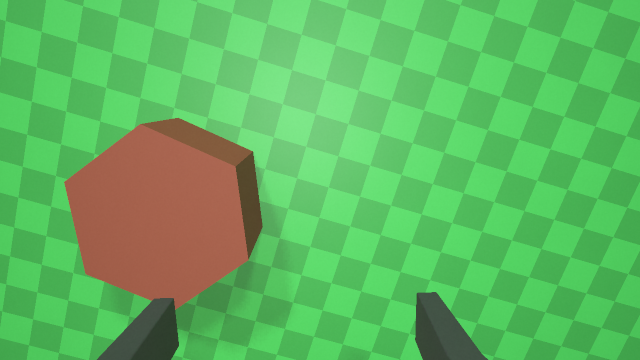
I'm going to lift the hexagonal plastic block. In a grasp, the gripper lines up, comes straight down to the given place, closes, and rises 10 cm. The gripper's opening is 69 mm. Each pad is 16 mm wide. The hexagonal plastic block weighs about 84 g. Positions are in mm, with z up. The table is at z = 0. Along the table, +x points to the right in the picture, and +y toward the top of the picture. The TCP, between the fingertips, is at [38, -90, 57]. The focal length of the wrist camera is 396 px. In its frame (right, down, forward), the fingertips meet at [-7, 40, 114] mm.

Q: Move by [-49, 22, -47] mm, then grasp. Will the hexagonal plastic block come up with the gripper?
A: Yes

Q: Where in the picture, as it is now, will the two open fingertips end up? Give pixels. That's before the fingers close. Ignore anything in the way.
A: [90, 205] and [266, 201]

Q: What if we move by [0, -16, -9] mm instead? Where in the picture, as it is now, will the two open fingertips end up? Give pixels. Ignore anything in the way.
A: [190, 351] and [406, 346]
